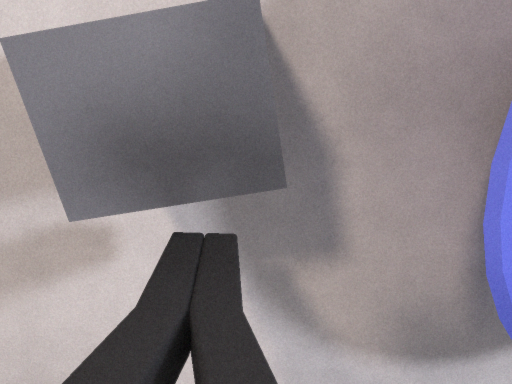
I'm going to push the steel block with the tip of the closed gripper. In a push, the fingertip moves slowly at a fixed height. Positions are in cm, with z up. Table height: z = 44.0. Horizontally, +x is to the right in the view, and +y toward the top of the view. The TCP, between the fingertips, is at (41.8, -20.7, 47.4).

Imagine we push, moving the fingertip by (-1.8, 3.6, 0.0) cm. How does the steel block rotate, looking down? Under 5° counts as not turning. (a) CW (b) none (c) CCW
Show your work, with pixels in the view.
The push goes from (204, 254) to (116, 114).
In the view, it goes mostly up.
The center of mass is at (175, 96). Projected to the push's height, it's at (167, 104).
The push's line passes left of the center of mass.
Pushing up, left of the center of mass, turns it clockwise.
Answer: a
